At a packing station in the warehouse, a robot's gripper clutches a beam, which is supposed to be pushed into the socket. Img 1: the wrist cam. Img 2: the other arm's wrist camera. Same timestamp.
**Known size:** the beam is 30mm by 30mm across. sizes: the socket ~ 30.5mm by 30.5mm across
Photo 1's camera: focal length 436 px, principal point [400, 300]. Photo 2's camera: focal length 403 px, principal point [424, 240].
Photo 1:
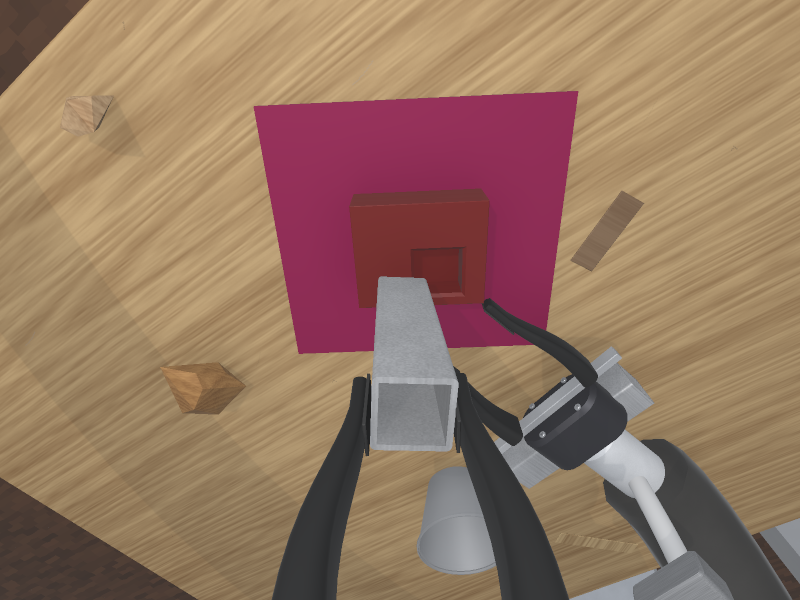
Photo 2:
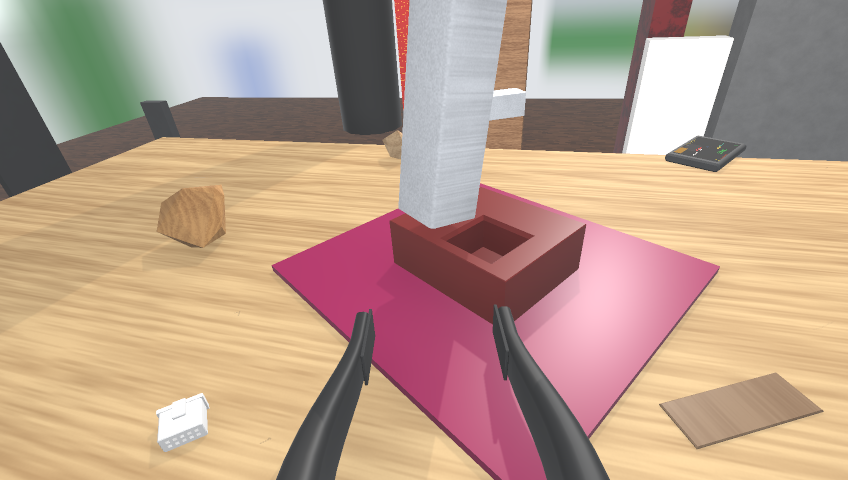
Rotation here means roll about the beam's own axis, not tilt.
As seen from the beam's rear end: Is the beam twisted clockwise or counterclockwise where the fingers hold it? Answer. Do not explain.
clockwise
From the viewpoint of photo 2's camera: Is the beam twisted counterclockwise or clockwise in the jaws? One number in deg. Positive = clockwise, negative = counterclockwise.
5
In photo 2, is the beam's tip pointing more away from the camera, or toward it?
away
